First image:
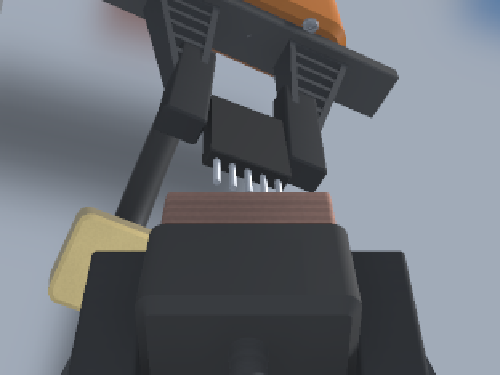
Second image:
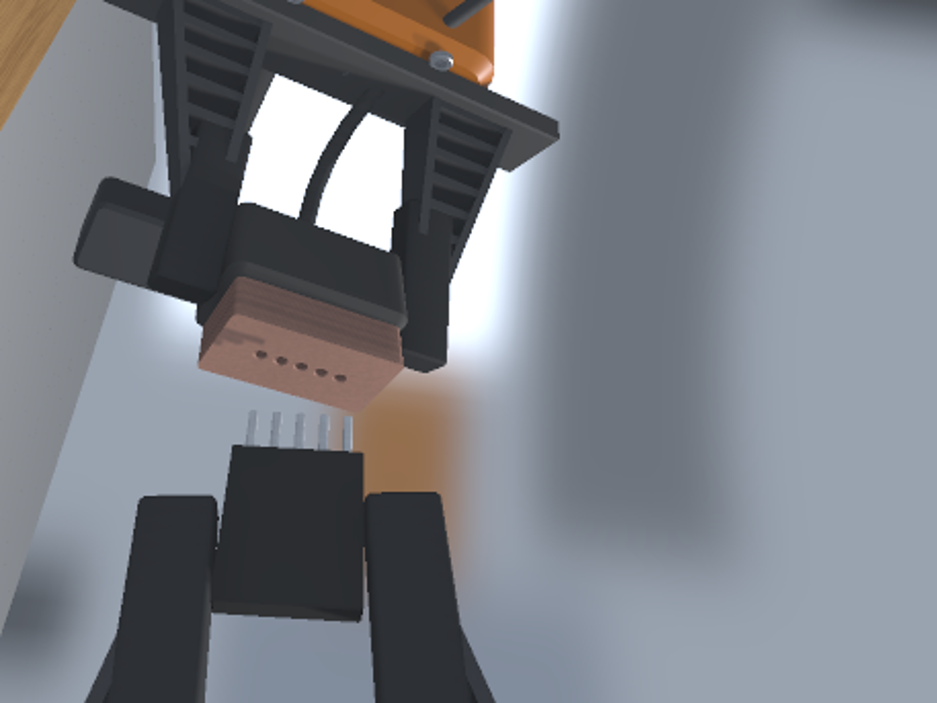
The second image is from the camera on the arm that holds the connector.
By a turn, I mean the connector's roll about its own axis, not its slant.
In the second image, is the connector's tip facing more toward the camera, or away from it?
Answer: Away
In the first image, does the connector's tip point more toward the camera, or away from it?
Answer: Toward
